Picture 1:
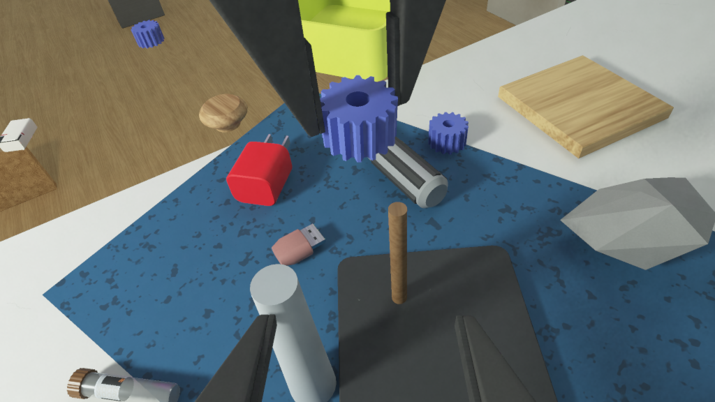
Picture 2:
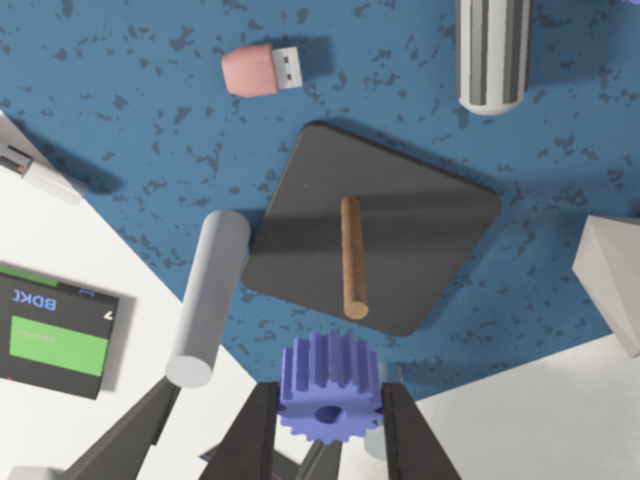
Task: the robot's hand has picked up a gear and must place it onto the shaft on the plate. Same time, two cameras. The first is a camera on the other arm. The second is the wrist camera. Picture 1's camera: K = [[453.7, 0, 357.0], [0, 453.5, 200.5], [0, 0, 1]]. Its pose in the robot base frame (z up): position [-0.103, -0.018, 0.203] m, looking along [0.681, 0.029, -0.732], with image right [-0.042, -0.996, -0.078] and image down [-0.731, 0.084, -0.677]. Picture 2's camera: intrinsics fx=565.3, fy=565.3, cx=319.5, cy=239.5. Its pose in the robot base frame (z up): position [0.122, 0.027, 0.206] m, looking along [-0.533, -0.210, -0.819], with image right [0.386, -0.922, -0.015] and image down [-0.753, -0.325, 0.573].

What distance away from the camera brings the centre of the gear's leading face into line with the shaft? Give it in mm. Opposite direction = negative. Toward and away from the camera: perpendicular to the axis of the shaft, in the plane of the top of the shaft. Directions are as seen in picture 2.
11.2
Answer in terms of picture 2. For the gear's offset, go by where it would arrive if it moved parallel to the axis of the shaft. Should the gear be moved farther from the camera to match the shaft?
Yes
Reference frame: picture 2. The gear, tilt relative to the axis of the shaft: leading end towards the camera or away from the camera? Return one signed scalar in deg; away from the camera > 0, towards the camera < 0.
-4.1
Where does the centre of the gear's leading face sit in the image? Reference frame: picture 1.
[359, 135]
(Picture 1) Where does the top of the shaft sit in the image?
[397, 209]
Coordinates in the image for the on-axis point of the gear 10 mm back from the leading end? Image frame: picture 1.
[358, 113]
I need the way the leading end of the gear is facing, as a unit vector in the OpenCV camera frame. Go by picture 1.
[0.03, 0.64, 0.77]
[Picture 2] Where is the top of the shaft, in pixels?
[356, 310]
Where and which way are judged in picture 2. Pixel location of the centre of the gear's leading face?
[329, 362]
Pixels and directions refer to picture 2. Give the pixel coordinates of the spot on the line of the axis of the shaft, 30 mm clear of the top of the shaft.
[360, 384]
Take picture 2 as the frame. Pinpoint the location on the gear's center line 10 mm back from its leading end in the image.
[329, 394]
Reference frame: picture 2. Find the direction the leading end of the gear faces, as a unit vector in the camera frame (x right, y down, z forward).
[0.00, -0.63, 0.78]
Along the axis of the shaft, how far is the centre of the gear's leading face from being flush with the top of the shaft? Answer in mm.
32.1 mm
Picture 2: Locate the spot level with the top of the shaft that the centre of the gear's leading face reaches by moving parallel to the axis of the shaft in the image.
[329, 284]
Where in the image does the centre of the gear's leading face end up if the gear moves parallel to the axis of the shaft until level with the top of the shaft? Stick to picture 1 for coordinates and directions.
[365, 199]
